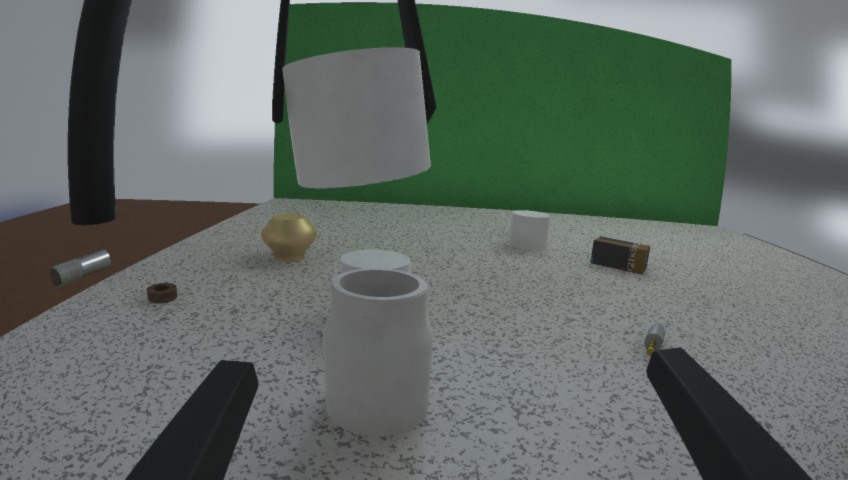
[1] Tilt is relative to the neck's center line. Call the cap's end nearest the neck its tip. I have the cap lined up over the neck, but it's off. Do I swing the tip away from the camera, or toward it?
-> Toward the camera.
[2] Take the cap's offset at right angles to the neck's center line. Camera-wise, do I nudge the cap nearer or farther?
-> farther
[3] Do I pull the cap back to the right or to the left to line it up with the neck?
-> right
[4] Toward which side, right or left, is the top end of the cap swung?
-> left
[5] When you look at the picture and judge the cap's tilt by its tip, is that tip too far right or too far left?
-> The tip is too far right.
